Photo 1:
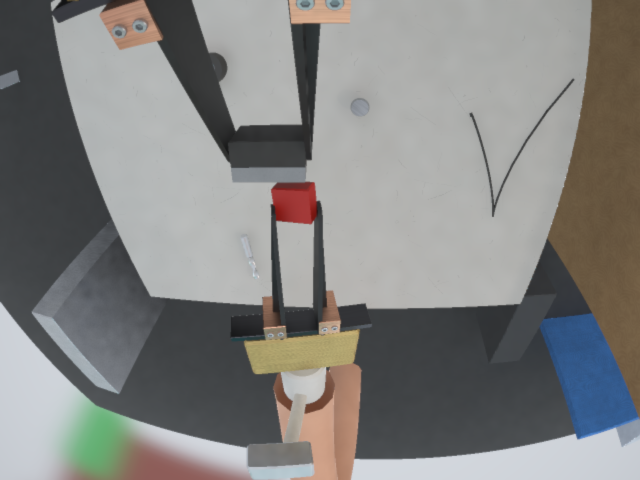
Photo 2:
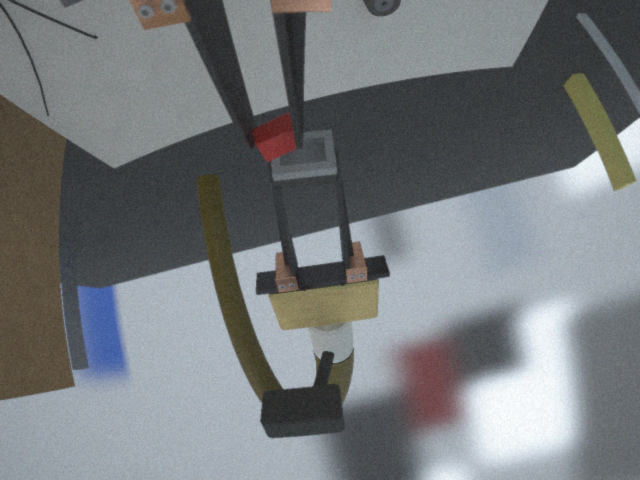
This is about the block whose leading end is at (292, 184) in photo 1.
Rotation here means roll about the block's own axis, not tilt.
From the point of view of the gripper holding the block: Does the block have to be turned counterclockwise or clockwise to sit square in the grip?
Clockwise
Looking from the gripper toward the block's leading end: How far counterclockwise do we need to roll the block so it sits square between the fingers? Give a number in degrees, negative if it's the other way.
-26.2
